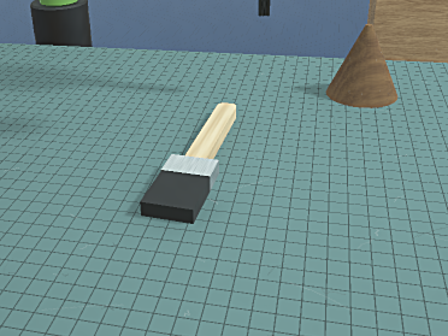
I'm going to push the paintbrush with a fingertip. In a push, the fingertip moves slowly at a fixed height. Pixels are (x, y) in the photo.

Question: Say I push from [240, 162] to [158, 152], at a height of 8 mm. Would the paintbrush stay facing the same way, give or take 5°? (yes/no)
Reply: no
